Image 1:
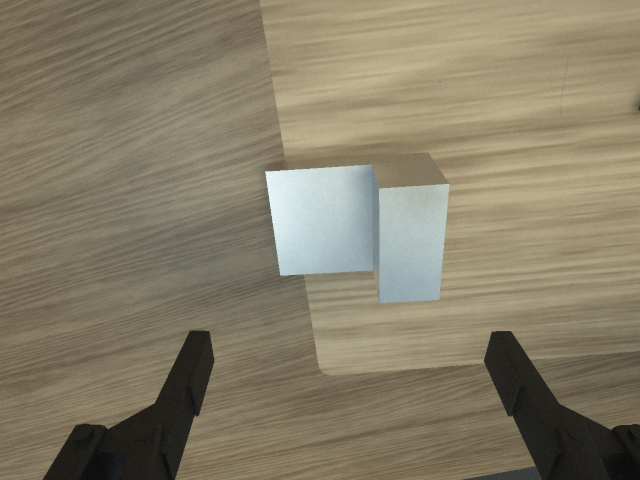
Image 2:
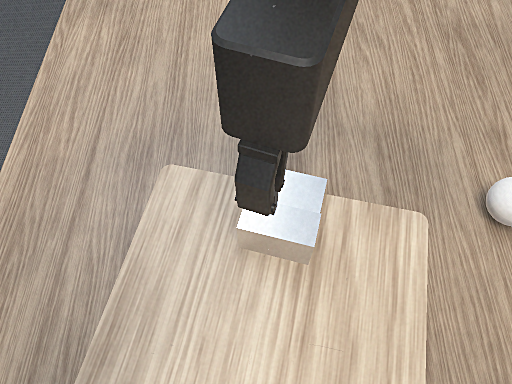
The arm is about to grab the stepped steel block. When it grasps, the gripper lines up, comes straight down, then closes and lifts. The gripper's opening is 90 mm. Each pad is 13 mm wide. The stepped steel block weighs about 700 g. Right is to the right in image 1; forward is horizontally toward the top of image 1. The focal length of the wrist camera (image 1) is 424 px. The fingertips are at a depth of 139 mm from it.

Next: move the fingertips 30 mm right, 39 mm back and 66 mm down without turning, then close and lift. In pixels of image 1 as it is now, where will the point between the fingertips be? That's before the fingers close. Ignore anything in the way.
[398, 309]

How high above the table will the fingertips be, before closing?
23 mm

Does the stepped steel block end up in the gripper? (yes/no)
no
